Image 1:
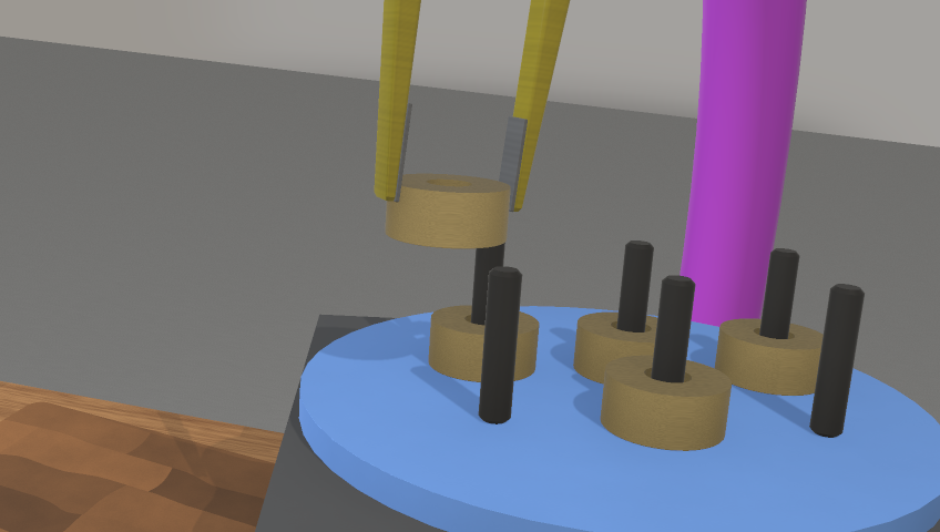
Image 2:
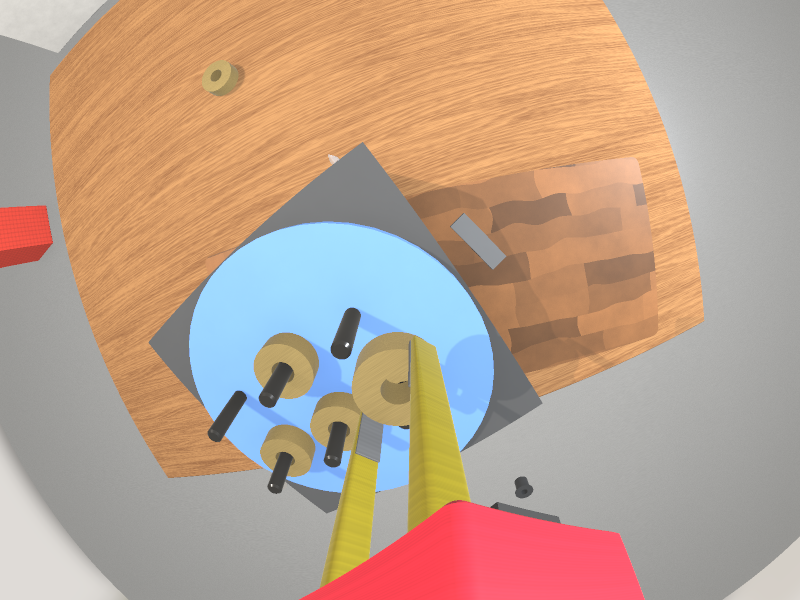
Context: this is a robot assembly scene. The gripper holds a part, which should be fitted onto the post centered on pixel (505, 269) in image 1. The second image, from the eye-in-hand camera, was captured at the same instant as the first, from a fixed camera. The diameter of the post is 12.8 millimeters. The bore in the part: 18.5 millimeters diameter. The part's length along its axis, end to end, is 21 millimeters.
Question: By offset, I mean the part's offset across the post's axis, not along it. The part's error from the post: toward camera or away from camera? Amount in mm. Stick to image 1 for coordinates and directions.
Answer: Away from camera, 25.0 mm.
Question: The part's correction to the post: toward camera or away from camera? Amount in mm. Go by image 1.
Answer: Toward camera, 25.0 mm.
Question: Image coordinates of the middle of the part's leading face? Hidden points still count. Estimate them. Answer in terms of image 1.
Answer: (446, 235)
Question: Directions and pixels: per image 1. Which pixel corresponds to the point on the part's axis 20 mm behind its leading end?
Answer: (449, 186)
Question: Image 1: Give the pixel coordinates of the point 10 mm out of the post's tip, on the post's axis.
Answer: (507, 243)
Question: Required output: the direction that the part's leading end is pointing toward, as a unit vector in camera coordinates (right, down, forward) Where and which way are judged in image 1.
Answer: [-0.07, 0.97, 0.22]
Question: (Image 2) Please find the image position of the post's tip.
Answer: (340, 351)
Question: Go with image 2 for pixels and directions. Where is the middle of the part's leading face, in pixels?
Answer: (397, 370)
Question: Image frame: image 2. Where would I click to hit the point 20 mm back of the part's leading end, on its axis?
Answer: (398, 388)
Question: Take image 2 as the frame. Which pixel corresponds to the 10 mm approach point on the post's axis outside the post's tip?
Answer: (338, 359)
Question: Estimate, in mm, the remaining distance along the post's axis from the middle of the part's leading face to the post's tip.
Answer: 6.2 mm
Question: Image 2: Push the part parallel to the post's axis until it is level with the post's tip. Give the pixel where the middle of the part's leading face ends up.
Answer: (397, 364)
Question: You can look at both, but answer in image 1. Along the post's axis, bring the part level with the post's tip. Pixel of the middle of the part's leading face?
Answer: (445, 251)
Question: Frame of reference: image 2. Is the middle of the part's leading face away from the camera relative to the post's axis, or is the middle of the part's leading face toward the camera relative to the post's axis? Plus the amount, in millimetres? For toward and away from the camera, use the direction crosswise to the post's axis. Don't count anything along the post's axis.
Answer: Away, 3.0 mm
